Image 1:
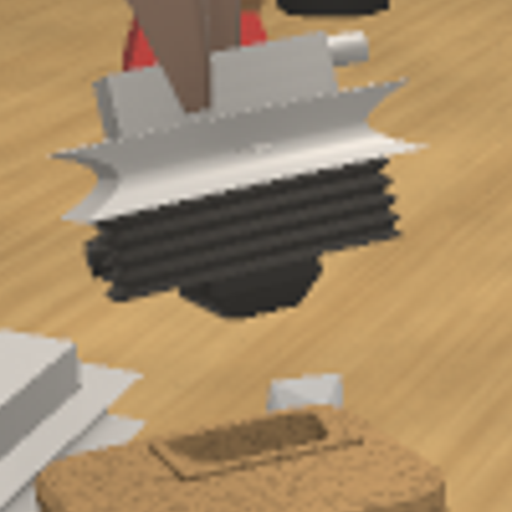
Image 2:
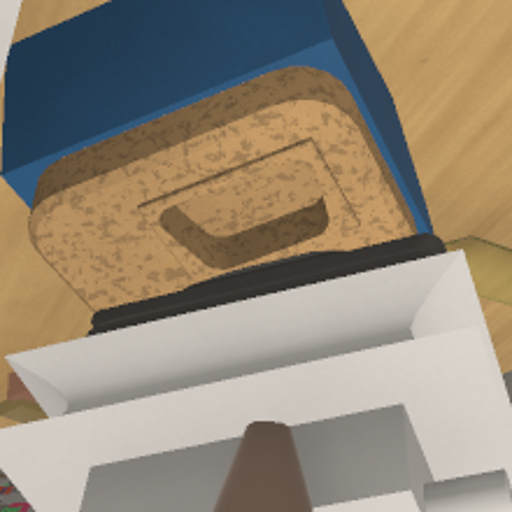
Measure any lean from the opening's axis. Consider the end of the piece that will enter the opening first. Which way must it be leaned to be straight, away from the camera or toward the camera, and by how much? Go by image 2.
Toward the camera, 5°

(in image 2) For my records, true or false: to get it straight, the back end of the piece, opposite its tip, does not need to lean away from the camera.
False

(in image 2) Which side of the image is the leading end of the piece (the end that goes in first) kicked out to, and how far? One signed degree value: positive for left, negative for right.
-6°

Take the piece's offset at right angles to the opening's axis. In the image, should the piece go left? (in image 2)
Yes

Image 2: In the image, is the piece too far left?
No

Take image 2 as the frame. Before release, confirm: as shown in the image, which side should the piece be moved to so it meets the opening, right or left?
Left

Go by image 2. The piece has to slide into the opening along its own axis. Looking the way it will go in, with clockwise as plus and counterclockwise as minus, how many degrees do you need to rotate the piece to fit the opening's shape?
-5°

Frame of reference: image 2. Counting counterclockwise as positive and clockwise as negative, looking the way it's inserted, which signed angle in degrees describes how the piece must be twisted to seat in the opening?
5°

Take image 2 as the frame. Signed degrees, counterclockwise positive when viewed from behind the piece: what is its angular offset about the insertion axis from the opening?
-5

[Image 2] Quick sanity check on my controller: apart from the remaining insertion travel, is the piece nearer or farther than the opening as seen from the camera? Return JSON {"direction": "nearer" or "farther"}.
{"direction": "nearer"}

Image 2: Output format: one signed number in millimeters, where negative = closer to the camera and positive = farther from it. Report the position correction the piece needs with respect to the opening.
7
